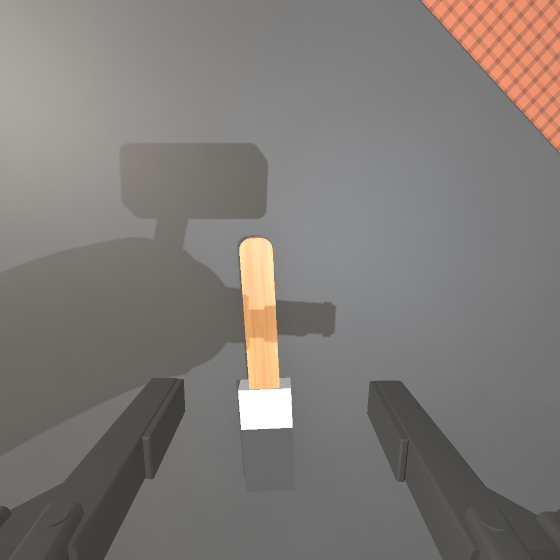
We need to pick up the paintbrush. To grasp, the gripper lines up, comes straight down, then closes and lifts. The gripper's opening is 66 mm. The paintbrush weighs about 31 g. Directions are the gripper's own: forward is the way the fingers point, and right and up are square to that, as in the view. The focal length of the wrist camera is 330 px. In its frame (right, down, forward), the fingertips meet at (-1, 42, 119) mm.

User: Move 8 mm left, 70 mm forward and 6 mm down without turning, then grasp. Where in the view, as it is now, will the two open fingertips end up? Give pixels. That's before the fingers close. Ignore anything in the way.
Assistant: (204, 337) and (320, 338)

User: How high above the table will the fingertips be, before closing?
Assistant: 12 mm

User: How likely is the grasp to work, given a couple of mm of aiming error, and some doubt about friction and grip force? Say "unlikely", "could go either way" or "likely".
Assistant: could go either way

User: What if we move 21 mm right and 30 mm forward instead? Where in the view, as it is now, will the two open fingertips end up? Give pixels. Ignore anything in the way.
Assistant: (249, 359) and (396, 361)

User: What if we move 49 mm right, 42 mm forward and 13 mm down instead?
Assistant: (309, 373) and (442, 374)

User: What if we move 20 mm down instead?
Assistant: (187, 443) and (364, 445)

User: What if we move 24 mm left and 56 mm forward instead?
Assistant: (169, 336) and (294, 338)
